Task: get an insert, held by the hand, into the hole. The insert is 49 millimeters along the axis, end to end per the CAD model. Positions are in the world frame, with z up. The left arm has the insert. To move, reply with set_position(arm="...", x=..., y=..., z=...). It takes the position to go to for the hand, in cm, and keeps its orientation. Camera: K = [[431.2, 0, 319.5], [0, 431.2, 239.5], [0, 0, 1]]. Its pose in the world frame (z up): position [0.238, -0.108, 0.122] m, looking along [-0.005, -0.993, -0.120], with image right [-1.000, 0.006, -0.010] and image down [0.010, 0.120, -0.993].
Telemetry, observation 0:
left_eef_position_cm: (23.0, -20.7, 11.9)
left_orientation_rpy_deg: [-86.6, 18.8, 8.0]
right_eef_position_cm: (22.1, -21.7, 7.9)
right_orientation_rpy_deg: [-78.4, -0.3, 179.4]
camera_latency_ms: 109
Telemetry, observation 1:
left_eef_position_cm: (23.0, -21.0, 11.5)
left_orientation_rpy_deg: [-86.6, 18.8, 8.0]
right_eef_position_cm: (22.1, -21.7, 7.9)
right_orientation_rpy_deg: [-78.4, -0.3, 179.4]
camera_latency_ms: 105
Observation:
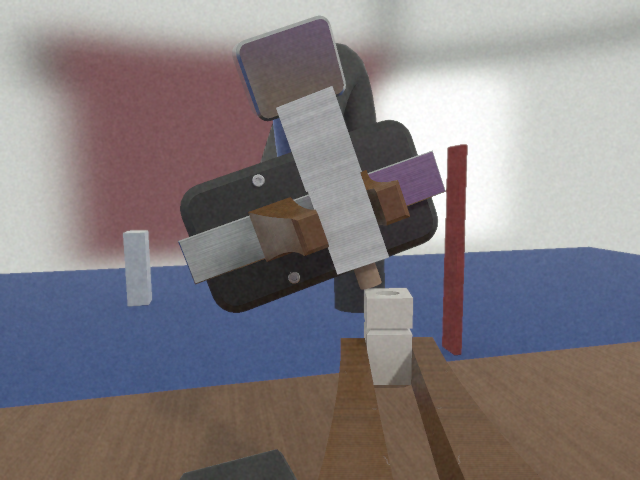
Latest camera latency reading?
105 ms

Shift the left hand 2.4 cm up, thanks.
set_position(arm="left", x=23.0, y=-21.0, z=13.9)
